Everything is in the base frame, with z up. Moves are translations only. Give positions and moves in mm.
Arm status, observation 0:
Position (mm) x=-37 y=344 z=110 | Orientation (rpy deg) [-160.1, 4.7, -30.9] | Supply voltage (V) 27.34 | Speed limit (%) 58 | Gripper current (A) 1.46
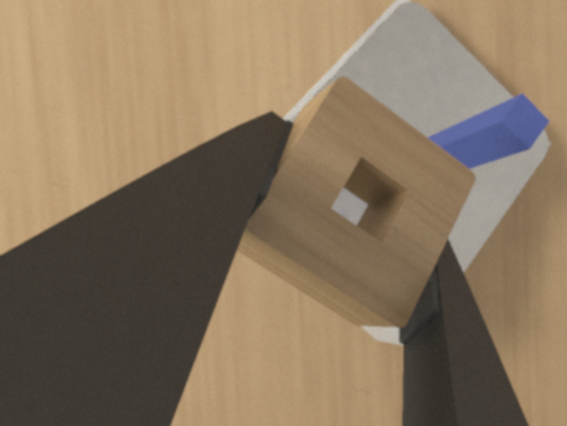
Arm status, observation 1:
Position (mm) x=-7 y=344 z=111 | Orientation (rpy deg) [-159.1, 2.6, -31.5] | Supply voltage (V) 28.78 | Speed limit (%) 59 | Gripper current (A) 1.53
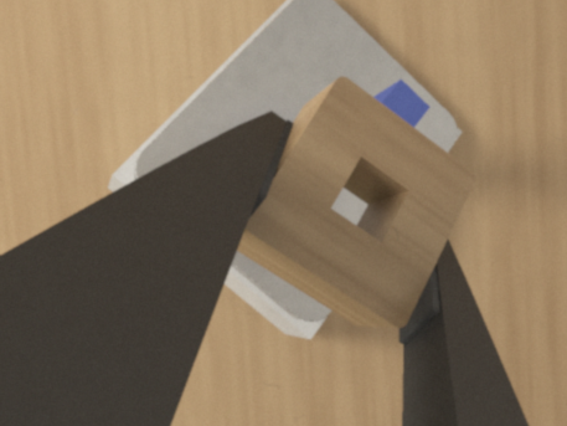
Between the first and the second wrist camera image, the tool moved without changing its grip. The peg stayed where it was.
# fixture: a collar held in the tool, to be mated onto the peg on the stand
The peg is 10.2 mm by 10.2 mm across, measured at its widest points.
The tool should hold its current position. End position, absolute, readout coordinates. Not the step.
x=-7 y=344 z=111
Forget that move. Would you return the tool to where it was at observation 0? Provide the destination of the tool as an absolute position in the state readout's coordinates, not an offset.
x=-37 y=344 z=110
